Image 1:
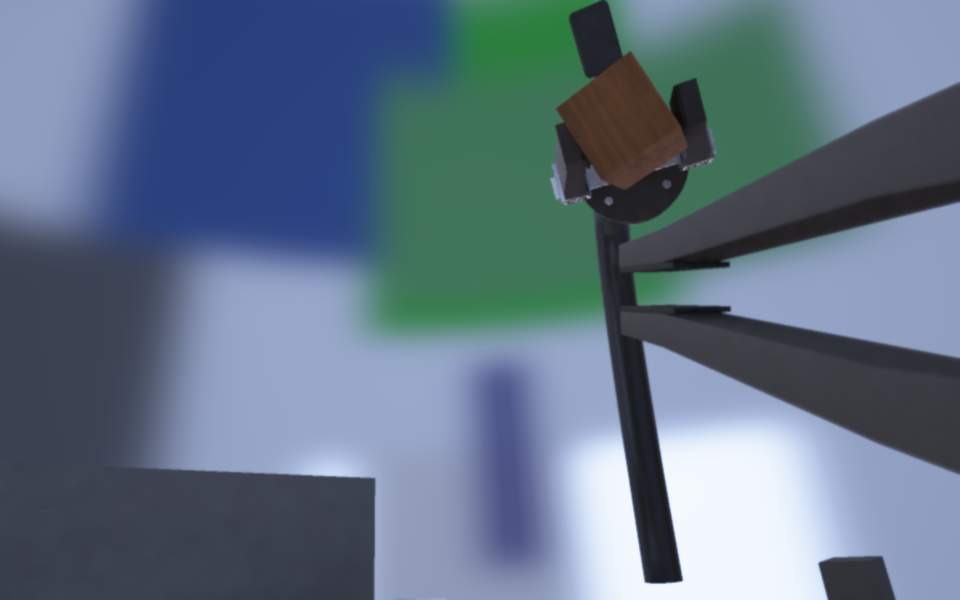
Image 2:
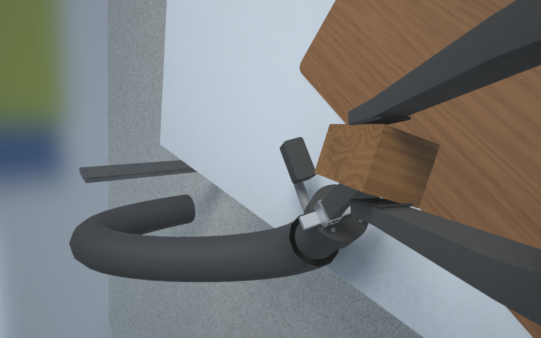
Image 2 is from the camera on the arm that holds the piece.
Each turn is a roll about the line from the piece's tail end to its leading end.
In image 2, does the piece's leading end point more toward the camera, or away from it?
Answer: Away
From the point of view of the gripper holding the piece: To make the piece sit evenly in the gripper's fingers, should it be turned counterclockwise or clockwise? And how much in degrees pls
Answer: 17.4° counterclockwise
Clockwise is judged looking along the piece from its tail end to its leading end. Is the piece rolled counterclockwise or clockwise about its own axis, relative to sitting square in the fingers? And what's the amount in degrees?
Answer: 17.4° clockwise
